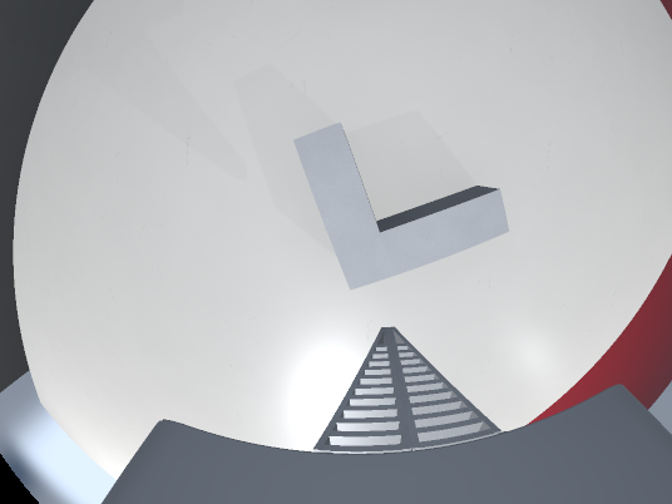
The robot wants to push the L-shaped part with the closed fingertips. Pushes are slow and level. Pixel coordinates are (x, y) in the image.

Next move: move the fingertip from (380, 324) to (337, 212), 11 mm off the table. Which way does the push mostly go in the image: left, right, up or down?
up

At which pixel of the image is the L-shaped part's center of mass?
(391, 215)

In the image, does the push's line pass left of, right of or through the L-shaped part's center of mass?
Left of it

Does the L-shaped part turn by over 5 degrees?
Yes
